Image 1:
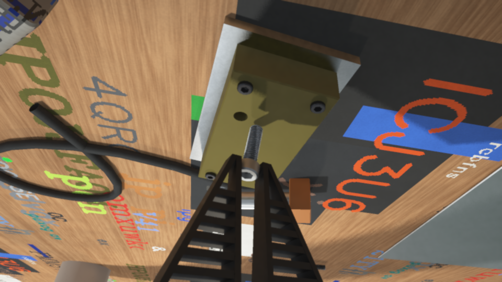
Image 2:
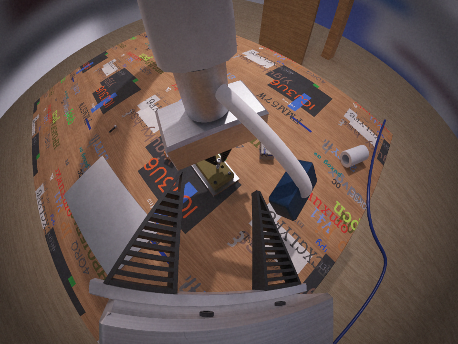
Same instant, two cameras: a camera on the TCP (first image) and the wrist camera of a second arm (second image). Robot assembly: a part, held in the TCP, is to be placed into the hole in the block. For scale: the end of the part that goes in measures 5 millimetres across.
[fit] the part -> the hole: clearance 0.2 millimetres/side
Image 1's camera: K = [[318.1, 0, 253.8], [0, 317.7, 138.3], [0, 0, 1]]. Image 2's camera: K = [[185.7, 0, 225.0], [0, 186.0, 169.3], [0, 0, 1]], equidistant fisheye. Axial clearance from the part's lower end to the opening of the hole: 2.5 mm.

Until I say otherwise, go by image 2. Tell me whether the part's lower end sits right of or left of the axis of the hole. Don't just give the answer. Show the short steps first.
Tip at (217, 167), hole at (222, 166)
Gap along the axis ≈ 2.5 mm
Pushed straight in, it lands at (217, 168)
Its miss has a component of 4.5 px left
Scale that way ≈ 0.65 px/mm
Offset = 4.5 / 0.65 = 6.9 mm
Final answer: Left

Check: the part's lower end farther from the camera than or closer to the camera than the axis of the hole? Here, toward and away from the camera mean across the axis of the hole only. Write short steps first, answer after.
Image 2: tip at (217, 167), hole at (222, 166)
Image 1: tip at (256, 128), hole at (240, 116)
Let g be the gap along the axis, d the offset away from image 2's camera, and s the offset to the right in image 2
s ≈ -6.8 mm
In image 2 it looks -1.0 mm out along the axis: 0.48 g + 0.88 d + 0.02 s = -1.0
In image 1 it looks 3.9 mm out along the axis: 0.77 g + 0.46 d - 0.44 s = 3.9
Solving: g = 2.6 mm, d = -2.4 mm
Final answer: Closer

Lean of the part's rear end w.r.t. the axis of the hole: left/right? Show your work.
Tip at (217, 167)
20 mm back along its center line: (219, 160)
If it were straight, that would be at (217, 160)
The difference has a component of 1.7 px right
At about 0.7 px/mm, that's 1.7 / 0.7 = 2.4 mm
Its rear end leans asin(2.4 / 20) = 7° that way, so its tip points left
Final answer: Right
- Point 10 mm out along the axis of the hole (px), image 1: (237, 138)
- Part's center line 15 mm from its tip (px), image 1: (249, 160)
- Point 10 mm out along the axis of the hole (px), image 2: (222, 163)
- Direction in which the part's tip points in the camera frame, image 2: [-0.14, 0.48, 0.87]
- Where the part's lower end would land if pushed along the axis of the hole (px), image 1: (257, 123)

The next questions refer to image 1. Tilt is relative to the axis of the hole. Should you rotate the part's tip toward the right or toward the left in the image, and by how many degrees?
Toward the left, 6°

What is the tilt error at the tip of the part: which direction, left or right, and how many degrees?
Right, 6°
